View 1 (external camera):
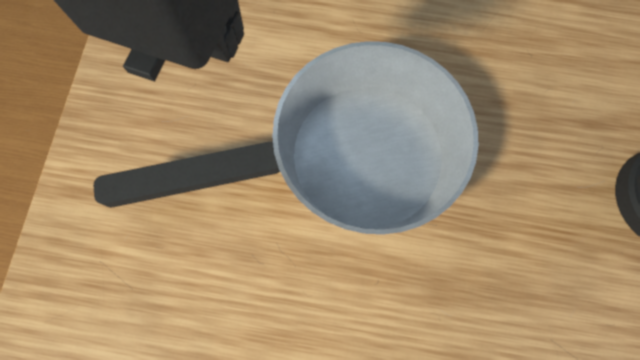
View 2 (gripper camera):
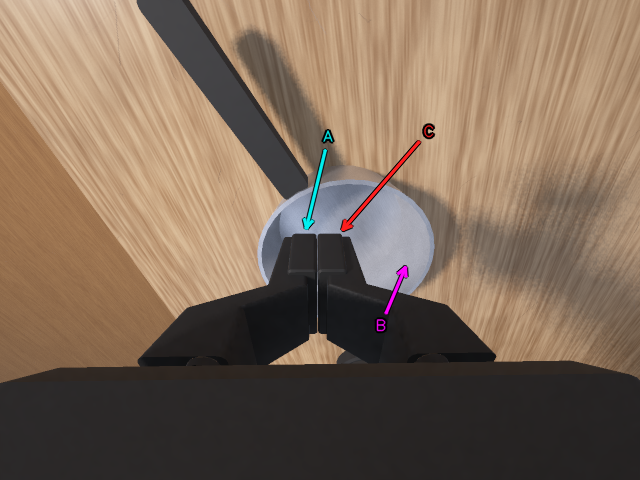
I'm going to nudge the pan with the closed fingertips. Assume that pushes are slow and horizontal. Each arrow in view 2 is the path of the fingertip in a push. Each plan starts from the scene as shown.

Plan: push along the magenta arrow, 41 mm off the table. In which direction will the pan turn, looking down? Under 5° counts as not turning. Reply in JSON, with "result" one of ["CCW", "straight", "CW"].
{"result": "CCW"}

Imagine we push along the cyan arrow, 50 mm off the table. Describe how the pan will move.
It slides, and turns counterclockwise by about 20° (seen from above).
